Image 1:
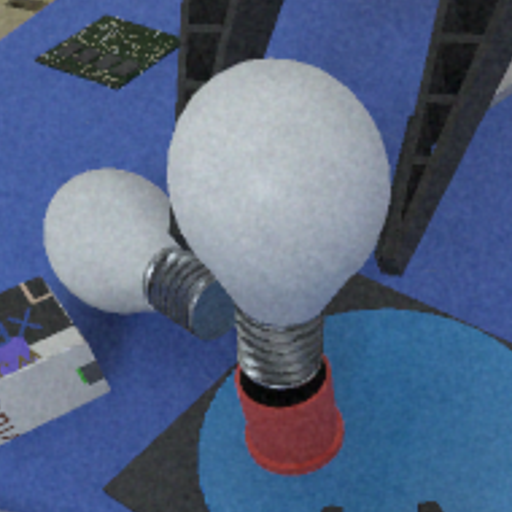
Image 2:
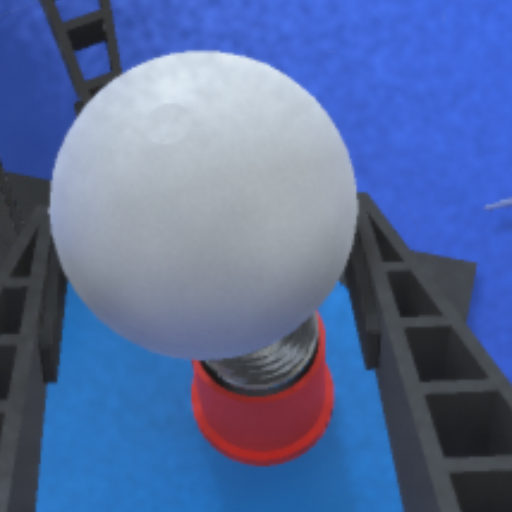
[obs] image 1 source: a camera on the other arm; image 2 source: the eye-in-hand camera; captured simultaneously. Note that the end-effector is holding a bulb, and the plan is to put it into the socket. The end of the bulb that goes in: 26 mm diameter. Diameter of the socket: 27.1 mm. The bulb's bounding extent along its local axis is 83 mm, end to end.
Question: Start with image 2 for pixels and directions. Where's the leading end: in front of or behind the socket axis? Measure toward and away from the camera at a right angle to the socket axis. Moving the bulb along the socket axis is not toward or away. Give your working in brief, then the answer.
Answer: Image 2: leading end at [259, 335], socket at [256, 339]
Image 1: leading end at [280, 360], socket at [283, 374]
Let g be the gap along the axis, d the offset away from image 2's camera, and s the offset to the right in image 2
s ≈ 0.7 mm
In image 2 it looks 0.7 mm out along the axis: 0.46 g + 0.89 d = 0.7
In image 1 it looks 4.3 mm out along the axis: 0.69 g - 0.64 d + 0.34 s = 4.3
Solving: g = 4.5 mm, d = -1.5 mm
Answer: In front

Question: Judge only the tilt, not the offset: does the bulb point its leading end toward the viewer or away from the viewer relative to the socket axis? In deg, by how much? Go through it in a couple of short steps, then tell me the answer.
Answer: Leading end at [259, 335]
50 mm back along its center line: [212, 226]
If it were straight, that would be at [247, 205]
The difference has a component of 15.3 px toward the viewer
At about 4.72 px/mm, that's 15.3 / 4.72 = 3.2 mm
Its back end leans asin(3.2 / 50) = 4° that way, so its leading end points away from the viewer
Answer: 4 deg away

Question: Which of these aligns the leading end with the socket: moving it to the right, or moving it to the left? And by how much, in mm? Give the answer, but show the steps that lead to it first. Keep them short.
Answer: Leading end at [259, 335], socket at [256, 339]
Gap along the axis ≈ 4.5 mm
Pushed straight in, it lands at [260, 345]
Its miss has a component of 3.3 px to the right
Scale that way ≈ 4.59 px/mm
Offset = 3.3 / 4.59 = 0.7 mm
Answer: 0.7 mm left

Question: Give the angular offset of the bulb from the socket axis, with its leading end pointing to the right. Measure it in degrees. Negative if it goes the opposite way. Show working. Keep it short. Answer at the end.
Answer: Leading end at [259, 335]
50 mm back along its center line: [212, 226]
If it were straight, that would be at [247, 205]
The difference has a component of 37.2 px to the left
At about 5.63 px/mm, that's 37.2 / 5.63 = 6.6 mm
Its back end leans asin(6.6 / 50) = 8° that way, so its leading end points to the right
Answer: 8
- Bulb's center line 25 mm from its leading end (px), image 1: [280, 295]
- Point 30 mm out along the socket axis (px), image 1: [267, 298]
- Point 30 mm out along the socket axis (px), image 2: [250, 269]
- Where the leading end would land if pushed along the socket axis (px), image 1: [282, 370]
